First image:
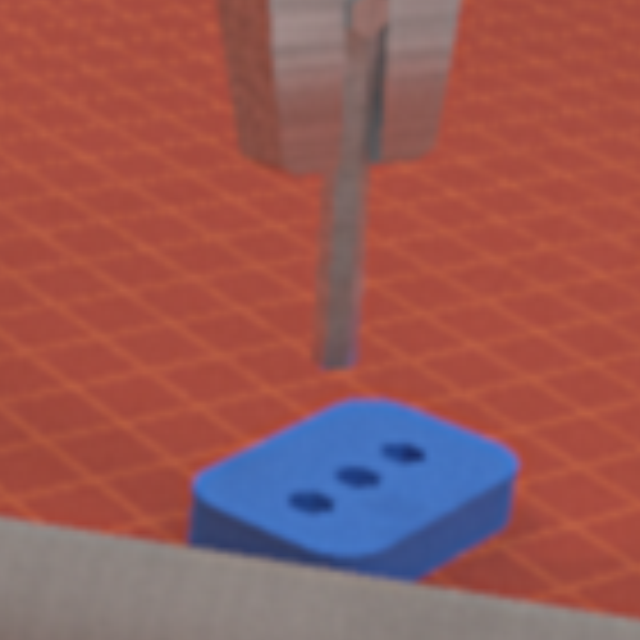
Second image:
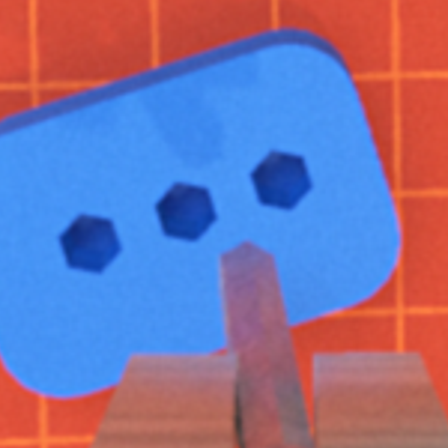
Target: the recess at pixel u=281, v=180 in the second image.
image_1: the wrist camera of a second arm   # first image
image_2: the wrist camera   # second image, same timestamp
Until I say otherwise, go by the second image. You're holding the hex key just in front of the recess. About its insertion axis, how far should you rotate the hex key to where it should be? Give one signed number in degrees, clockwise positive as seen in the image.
-21°

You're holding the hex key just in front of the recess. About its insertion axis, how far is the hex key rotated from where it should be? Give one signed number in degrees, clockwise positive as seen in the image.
+21°

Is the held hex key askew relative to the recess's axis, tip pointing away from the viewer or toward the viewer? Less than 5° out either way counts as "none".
none

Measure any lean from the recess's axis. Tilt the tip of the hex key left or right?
Right
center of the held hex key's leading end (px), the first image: (334, 363)
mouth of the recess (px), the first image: (311, 502)
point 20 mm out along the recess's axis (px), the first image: (330, 338)
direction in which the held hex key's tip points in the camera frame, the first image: [-0.04, 0.85, 0.52]
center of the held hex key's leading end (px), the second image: (246, 268)
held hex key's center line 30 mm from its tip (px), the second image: (272, 429)
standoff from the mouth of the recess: 15 mm
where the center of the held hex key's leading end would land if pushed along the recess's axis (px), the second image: (245, 212)
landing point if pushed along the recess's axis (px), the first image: (319, 485)

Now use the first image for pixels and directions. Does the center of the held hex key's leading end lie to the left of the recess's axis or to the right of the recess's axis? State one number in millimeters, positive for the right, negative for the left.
1

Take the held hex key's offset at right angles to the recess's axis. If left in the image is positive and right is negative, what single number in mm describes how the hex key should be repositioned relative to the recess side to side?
+1 mm
